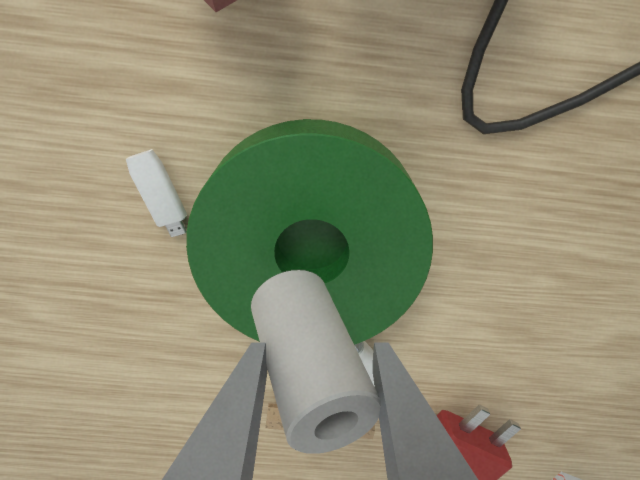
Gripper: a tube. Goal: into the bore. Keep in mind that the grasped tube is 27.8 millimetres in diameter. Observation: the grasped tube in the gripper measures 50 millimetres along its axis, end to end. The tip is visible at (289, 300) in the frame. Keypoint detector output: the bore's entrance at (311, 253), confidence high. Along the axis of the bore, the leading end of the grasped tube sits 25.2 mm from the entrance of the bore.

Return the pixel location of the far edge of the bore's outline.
(309, 285)
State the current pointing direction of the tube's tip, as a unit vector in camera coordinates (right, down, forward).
[-0.31, -0.58, 0.76]
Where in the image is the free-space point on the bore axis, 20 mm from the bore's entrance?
(310, 279)
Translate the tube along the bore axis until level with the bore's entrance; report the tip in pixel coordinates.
(293, 265)
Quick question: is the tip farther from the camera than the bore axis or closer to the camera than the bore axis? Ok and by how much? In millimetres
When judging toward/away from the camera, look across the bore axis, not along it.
farther, 6.0 mm
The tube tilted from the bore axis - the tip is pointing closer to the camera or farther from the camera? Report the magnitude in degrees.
closer, 9°
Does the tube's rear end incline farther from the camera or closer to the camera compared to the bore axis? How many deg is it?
farther, 9°
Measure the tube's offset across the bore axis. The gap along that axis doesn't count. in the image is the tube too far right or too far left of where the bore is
too far left
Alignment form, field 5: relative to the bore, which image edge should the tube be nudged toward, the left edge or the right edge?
Right edge
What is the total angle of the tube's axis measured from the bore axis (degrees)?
21°
